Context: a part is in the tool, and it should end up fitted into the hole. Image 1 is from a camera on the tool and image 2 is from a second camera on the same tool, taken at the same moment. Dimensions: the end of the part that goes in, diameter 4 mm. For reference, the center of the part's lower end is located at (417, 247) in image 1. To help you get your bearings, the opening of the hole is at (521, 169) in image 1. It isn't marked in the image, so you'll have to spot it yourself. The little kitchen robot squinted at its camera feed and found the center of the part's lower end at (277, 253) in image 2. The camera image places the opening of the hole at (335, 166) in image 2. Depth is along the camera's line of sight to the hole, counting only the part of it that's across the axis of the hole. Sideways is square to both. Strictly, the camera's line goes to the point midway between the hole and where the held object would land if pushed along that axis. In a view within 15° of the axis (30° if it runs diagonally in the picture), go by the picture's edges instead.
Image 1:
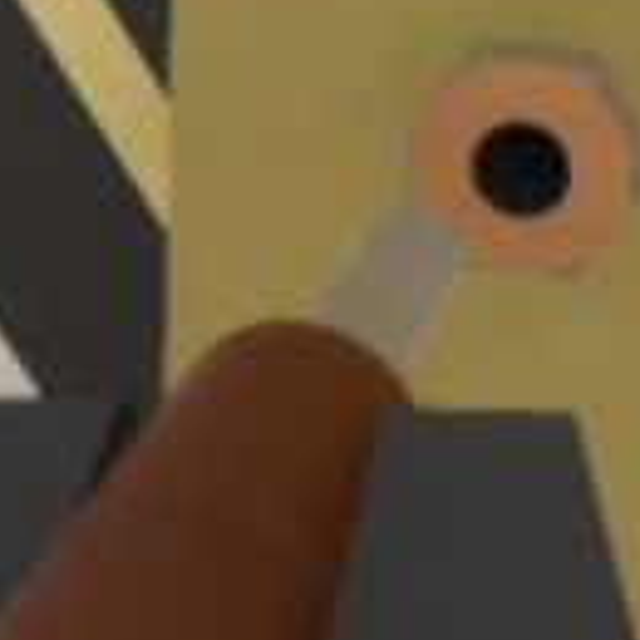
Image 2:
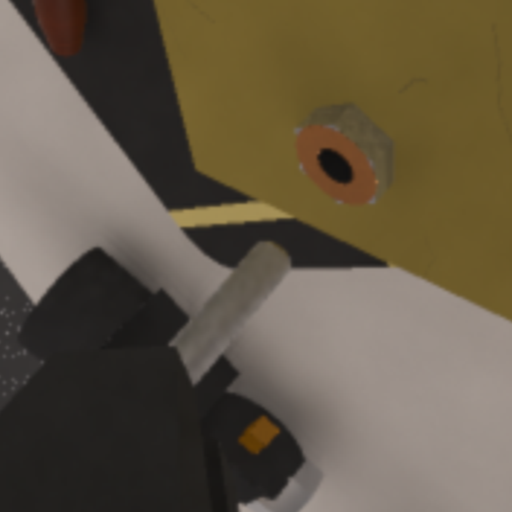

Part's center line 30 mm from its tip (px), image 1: (188, 612)

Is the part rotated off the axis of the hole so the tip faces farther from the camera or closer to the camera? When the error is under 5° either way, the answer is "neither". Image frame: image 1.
neither
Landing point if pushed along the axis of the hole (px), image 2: (338, 185)

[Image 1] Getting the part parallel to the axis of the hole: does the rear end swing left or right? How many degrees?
Right, 1.3°

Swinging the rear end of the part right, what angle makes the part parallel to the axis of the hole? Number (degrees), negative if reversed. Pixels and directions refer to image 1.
1.3
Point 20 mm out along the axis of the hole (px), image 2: (207, 305)
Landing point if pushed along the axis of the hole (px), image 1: (461, 166)
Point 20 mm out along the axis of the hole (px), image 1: (440, 340)
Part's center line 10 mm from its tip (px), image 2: (213, 328)
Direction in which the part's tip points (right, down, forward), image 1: [0.04, -0.38, 0.92]

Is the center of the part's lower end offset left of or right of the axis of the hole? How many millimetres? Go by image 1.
Left, 2 mm

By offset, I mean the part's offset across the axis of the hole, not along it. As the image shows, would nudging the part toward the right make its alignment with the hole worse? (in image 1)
No
